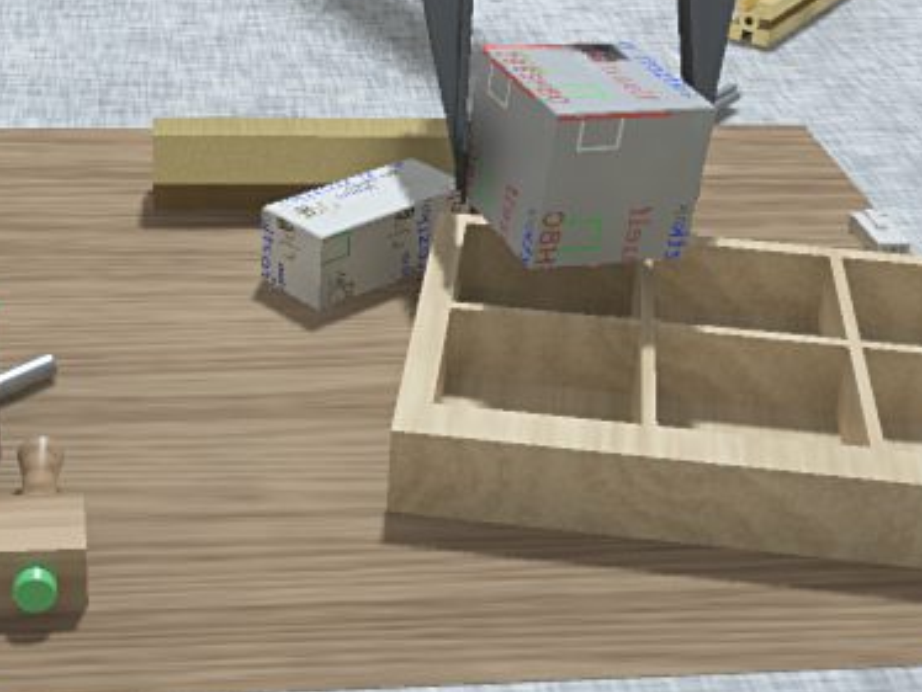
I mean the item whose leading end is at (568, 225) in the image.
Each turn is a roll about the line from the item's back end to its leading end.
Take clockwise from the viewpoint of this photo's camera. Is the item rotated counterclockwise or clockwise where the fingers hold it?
Counterclockwise
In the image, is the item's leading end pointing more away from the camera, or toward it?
Away
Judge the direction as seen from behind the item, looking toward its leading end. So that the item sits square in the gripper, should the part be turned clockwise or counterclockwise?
Clockwise
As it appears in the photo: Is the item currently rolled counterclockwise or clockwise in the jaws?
Counterclockwise
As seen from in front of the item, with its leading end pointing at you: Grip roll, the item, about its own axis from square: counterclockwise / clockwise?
Clockwise
